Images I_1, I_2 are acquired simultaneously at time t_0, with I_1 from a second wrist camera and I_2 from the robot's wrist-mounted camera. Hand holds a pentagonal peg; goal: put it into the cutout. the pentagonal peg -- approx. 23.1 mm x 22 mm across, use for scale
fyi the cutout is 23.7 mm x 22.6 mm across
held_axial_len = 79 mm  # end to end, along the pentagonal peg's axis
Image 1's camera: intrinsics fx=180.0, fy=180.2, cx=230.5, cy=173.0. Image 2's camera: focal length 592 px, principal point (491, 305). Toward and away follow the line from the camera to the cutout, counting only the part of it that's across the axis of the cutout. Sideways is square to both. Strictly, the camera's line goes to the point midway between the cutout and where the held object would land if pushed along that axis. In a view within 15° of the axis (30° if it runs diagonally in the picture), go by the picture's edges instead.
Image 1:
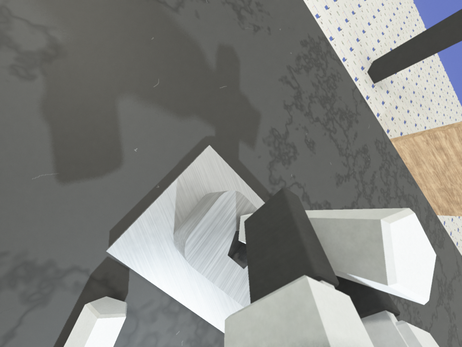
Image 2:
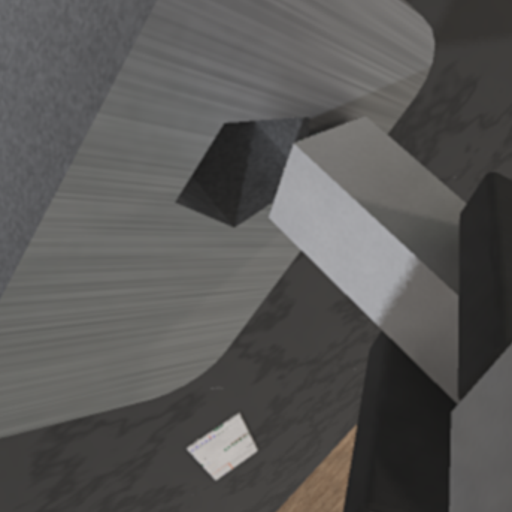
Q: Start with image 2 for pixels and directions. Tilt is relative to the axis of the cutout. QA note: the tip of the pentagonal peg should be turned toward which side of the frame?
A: Right
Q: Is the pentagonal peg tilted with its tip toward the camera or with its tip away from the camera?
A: It's tilted 2° with its tip away from the camera.
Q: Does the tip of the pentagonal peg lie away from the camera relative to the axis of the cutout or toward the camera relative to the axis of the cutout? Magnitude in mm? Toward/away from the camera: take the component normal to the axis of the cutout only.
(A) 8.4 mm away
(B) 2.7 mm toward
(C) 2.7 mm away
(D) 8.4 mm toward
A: A
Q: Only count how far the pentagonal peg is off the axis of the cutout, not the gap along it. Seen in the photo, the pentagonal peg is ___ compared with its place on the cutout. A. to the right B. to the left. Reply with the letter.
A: A
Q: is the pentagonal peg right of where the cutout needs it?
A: yes
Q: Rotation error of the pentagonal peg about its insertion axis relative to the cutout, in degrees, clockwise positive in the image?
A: -14
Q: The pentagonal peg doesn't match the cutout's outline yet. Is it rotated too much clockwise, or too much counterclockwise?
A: It's rotated too much counterclockwise.
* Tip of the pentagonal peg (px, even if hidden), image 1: (252, 229)
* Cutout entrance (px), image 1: (244, 247)
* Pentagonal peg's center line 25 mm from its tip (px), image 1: (277, 232)
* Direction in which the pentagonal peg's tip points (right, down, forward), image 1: [-0.40, 0.20, 0.90]
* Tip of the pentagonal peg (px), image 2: (322, 171)
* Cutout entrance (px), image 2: (252, 172)
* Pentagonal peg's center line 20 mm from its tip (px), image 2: (402, 245)
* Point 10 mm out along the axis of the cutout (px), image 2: (290, 216)
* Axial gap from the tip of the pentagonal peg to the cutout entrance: 2.3 mm
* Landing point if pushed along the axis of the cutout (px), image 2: (314, 162)
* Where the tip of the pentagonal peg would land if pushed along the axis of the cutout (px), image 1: (250, 228)
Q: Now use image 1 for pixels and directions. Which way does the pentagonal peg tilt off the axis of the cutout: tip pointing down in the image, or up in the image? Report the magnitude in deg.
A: 2° down
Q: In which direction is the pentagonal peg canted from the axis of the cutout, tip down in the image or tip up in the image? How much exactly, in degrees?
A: 2° down
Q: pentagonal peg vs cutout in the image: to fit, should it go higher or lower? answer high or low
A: low
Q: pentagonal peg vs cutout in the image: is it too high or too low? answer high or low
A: high
